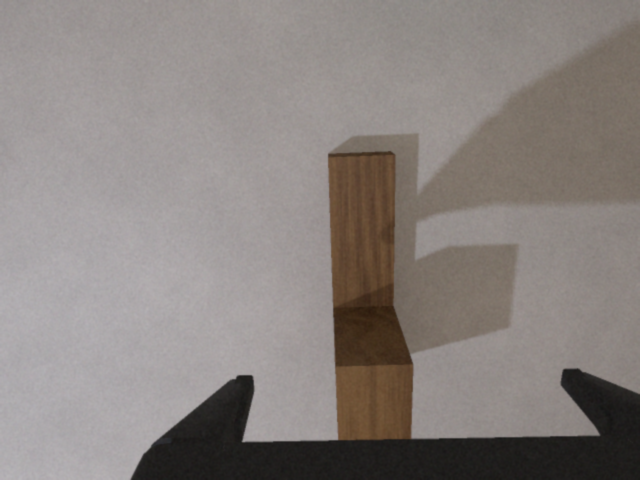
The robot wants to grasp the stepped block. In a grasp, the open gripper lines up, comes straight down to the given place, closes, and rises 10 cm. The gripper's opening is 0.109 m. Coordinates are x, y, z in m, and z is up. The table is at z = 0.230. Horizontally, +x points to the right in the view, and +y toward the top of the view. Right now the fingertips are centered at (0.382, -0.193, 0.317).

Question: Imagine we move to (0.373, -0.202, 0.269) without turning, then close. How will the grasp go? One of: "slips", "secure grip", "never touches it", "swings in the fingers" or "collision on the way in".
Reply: secure grip
